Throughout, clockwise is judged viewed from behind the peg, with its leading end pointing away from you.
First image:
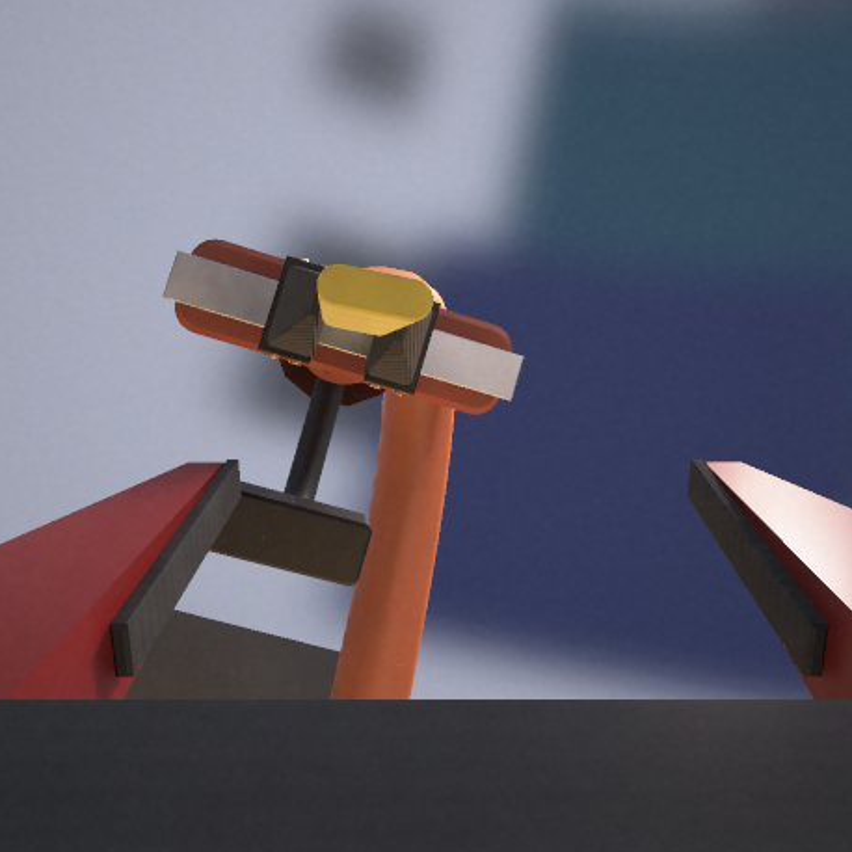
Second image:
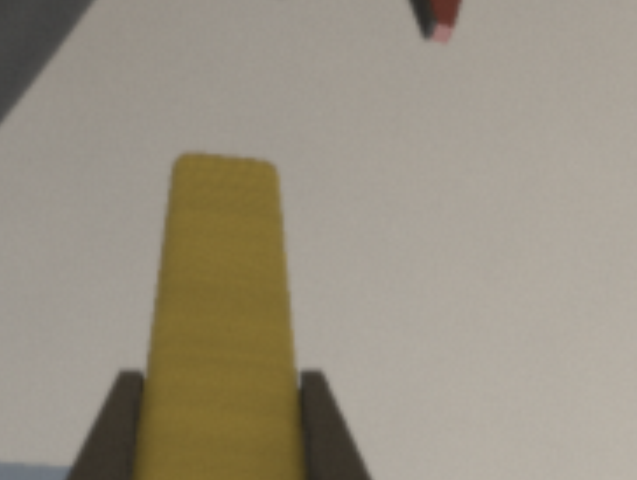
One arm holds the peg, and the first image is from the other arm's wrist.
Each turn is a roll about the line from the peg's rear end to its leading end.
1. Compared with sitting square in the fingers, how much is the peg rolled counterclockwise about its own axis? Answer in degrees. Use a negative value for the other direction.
-6
